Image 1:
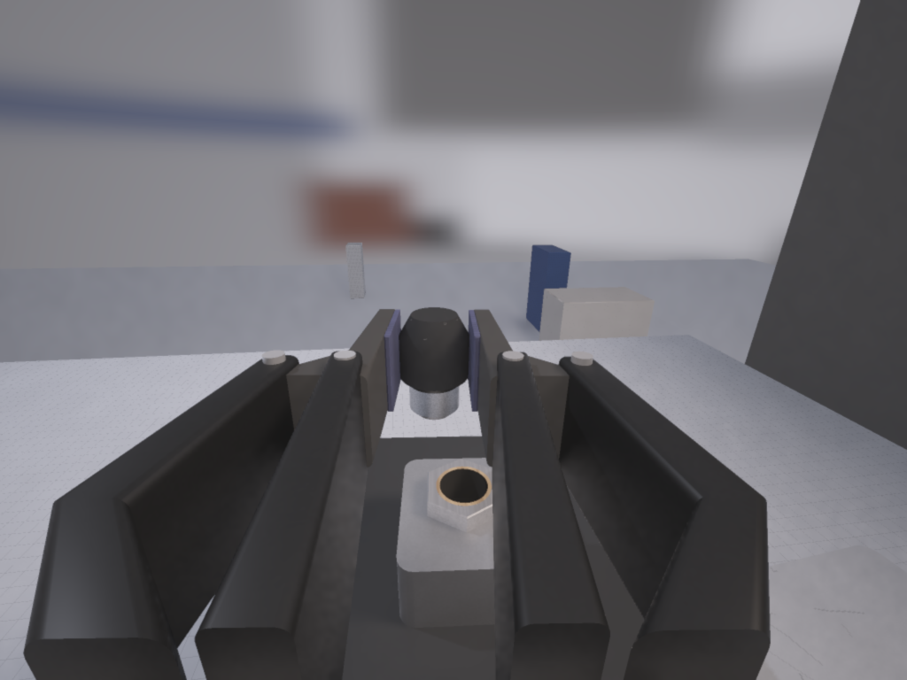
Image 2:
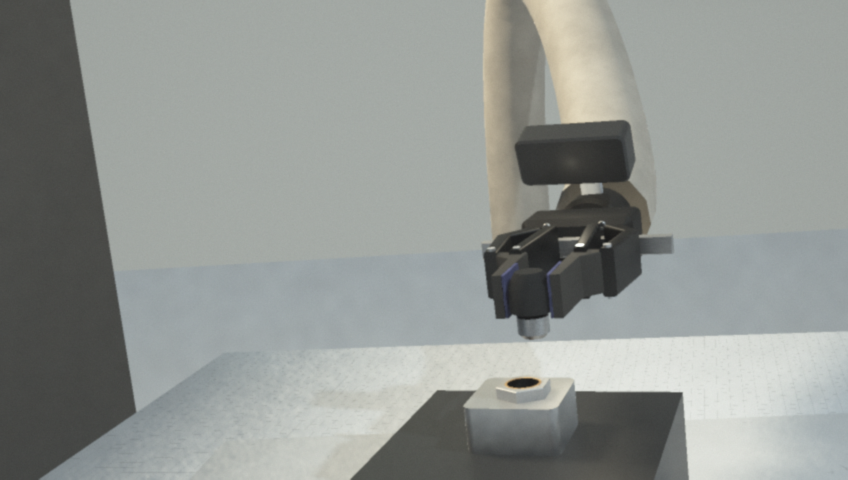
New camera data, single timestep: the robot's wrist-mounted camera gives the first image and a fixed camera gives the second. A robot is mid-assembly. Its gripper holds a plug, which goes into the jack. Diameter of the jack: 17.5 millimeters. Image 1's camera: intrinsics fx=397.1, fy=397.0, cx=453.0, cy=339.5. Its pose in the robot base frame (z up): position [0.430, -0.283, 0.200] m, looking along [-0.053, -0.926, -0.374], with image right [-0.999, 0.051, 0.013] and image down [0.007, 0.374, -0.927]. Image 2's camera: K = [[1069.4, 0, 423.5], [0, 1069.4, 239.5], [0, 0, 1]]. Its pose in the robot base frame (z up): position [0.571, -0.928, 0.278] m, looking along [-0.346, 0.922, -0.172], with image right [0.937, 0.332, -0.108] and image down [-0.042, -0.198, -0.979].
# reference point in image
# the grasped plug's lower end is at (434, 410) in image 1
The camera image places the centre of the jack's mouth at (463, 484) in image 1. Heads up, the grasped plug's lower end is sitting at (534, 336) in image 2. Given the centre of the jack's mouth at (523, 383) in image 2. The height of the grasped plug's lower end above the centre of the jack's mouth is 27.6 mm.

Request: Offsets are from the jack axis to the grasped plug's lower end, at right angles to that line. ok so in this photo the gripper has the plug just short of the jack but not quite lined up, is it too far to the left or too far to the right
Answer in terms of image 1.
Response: too far to the left
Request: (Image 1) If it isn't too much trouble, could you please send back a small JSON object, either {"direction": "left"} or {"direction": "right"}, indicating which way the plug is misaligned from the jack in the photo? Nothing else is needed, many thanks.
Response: {"direction": "left"}
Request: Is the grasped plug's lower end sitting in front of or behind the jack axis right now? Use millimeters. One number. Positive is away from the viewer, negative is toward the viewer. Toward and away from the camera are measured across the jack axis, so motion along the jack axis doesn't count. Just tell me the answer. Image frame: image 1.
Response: 5.7
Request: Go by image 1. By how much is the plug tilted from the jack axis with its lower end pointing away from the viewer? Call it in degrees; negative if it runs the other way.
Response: 0
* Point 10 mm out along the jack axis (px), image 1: (464, 462)
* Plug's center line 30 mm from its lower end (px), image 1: (434, 329)
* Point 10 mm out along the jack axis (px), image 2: (521, 365)
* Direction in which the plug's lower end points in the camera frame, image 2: [0.11, 0.98, 0.17]
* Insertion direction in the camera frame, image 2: [0.11, 0.98, 0.17]
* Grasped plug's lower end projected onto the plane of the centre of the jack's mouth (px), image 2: (539, 386)
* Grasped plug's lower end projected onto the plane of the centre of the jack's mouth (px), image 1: (434, 473)
